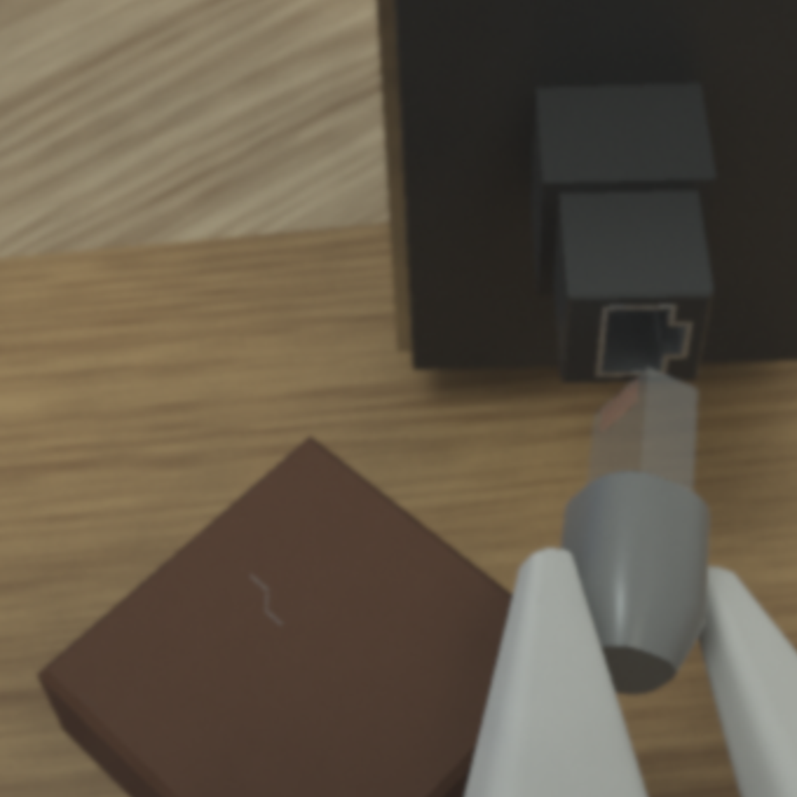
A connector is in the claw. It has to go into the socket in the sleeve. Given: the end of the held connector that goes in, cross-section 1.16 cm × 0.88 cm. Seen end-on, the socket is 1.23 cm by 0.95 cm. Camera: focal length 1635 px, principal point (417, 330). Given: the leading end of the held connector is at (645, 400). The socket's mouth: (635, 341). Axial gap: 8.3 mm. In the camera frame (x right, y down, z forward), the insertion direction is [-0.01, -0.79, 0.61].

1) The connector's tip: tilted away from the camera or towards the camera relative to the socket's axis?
away

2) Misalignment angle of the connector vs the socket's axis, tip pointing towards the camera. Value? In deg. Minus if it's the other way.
-2

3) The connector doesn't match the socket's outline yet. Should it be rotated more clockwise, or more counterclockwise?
It should be rotated more counterclockwise.

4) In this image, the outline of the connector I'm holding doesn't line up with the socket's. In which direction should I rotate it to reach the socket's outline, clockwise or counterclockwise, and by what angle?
Counterclockwise, 28°.

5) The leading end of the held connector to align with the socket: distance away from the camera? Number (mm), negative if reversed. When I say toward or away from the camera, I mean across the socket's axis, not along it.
-1

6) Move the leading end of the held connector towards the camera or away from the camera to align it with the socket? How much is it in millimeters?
towards, 1 mm

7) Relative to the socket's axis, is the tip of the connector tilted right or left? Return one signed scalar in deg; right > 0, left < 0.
9

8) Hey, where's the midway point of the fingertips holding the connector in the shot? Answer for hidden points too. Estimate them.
(628, 566)

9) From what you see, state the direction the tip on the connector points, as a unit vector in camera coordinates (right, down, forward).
[0.15, -0.77, 0.62]

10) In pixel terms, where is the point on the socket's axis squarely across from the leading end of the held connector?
(641, 398)

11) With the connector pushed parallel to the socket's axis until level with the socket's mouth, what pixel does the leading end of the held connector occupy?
(638, 343)

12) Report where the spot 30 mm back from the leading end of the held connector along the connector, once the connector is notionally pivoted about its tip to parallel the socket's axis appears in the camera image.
(672, 635)
